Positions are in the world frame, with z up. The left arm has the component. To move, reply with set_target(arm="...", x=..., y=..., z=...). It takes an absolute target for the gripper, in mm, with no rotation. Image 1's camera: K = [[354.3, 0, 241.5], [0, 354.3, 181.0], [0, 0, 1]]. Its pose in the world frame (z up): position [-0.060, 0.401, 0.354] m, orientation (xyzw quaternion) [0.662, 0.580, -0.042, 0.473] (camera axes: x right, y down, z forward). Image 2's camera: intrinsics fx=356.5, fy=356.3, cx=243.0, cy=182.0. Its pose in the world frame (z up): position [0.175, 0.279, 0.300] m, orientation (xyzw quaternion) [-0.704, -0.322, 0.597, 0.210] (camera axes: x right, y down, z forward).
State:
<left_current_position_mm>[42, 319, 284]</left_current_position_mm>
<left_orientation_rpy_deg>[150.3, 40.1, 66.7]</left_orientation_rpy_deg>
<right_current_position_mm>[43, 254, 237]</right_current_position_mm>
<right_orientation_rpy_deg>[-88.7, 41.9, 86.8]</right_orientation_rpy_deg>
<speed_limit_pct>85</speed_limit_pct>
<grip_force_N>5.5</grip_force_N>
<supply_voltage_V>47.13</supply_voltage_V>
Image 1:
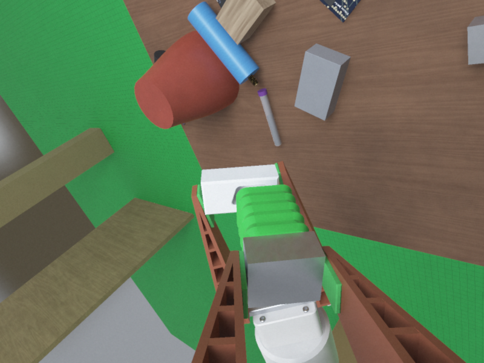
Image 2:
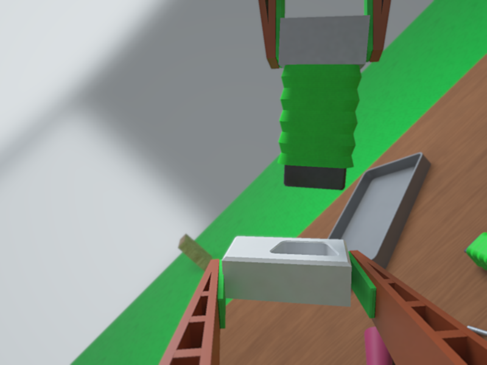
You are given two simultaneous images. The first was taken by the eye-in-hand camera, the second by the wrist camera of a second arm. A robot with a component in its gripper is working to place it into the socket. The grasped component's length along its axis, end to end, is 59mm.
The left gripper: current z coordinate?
284
